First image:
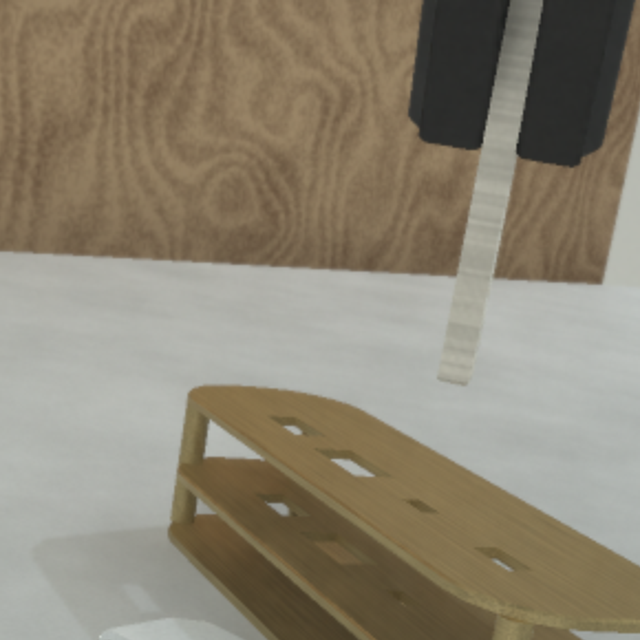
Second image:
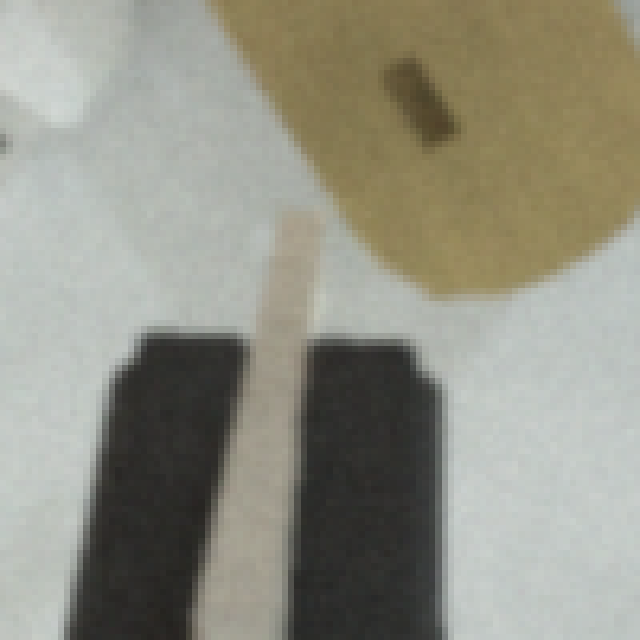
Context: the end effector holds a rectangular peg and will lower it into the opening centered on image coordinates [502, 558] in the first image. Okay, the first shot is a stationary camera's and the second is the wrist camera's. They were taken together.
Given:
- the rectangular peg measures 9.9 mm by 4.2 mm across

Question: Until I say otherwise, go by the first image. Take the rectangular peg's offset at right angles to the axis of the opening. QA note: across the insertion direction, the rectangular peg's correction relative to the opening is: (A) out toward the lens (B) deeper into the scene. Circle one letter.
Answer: B
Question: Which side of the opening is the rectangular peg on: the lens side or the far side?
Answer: the lens side
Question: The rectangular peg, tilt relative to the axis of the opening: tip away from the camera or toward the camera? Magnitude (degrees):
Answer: toward, 1°
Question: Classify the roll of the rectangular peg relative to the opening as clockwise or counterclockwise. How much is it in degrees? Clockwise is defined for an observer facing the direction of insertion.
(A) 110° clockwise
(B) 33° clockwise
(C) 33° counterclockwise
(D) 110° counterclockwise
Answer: B
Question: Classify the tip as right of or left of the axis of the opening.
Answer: left
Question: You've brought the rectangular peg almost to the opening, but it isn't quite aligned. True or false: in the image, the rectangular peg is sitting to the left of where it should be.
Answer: True
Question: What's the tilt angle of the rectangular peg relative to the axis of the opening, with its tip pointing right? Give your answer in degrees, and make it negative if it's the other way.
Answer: 0
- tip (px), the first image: (455, 379)
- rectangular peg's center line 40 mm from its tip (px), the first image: (516, 68)
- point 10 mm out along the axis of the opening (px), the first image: (516, 490)
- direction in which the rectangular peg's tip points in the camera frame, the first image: [-0.16, 0.95, 0.25]
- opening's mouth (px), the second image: (420, 103)
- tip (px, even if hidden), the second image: (301, 259)
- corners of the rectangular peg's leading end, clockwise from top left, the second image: (286, 212), (319, 214), (316, 305), (283, 304)
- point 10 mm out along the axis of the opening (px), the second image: (421, 131)
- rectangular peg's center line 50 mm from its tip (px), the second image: (258, 527)
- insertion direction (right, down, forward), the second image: [0.01, -0.15, 0.99]
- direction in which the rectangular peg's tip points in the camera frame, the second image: [0.01, -0.13, 0.99]
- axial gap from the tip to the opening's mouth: 25.0 mm
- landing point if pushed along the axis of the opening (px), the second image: (315, 173)
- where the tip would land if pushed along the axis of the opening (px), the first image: (420, 558)
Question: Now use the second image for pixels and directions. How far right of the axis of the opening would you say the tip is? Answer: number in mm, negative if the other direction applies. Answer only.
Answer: -10.6
